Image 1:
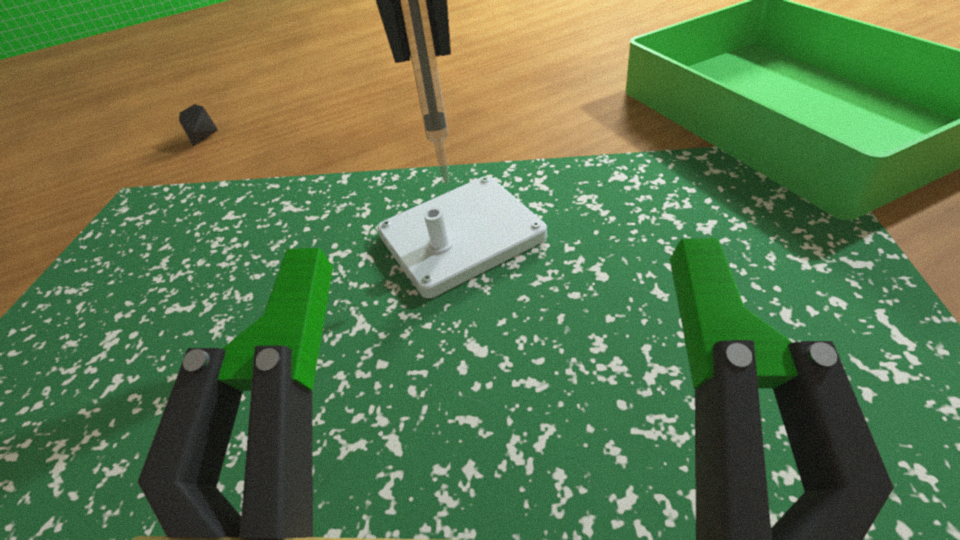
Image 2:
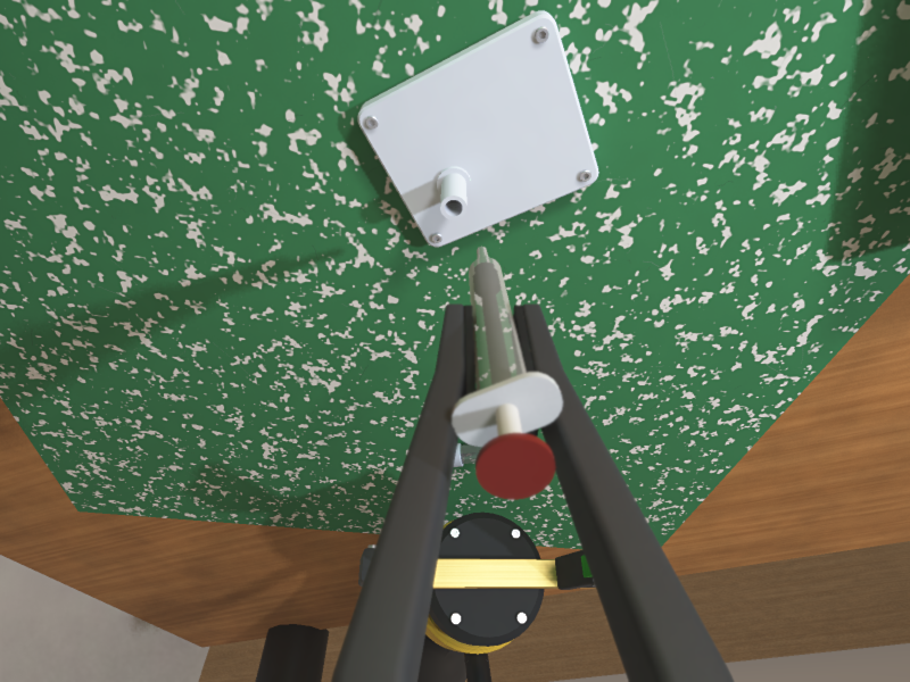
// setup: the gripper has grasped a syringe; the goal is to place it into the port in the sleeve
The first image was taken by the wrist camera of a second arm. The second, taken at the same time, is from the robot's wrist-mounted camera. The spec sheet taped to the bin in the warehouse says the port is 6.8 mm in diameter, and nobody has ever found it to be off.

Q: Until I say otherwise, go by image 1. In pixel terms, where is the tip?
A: (445, 181)
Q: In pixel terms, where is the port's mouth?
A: (433, 213)
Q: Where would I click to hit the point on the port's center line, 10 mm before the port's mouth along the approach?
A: (429, 197)
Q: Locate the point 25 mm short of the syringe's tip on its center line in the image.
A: (436, 129)
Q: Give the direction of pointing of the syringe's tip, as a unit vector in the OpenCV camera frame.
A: [0.13, 0.85, 0.51]
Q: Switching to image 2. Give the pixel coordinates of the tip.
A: (481, 251)
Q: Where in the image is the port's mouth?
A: (453, 208)
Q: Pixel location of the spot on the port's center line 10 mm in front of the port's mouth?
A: (453, 221)
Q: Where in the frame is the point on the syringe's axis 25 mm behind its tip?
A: (485, 276)
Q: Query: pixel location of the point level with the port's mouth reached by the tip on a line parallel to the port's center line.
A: (479, 221)
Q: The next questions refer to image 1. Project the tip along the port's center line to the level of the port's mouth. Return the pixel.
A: (452, 216)
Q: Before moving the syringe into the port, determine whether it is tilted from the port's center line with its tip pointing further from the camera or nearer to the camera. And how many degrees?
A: Nearer, 14°
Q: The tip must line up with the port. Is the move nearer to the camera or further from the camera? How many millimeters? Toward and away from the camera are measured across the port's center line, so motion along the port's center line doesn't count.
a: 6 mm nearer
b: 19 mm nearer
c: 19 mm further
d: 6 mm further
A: d
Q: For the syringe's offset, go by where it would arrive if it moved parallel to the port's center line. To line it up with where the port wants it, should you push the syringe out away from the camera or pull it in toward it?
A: Push out
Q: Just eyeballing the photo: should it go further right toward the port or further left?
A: It should go further left.
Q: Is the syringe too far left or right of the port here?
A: right
